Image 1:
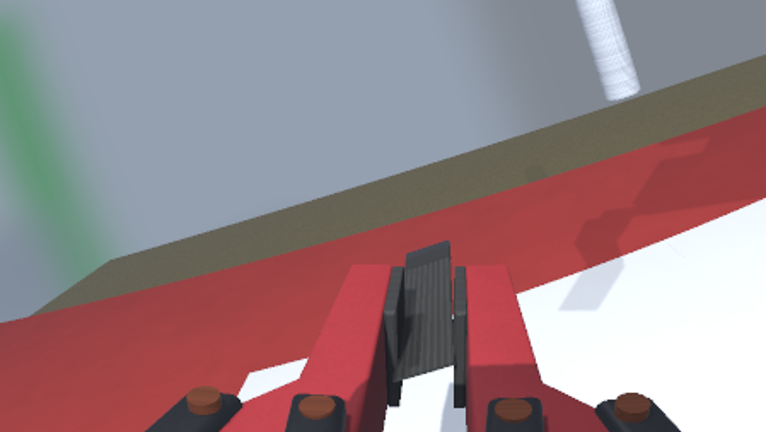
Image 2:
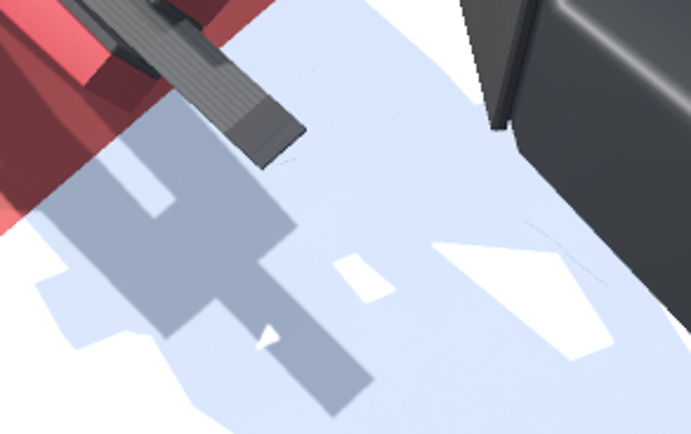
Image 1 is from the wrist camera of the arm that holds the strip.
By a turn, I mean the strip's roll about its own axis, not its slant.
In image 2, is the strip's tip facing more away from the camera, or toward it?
toward

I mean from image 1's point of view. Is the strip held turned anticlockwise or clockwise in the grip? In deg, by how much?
20 deg anticlockwise
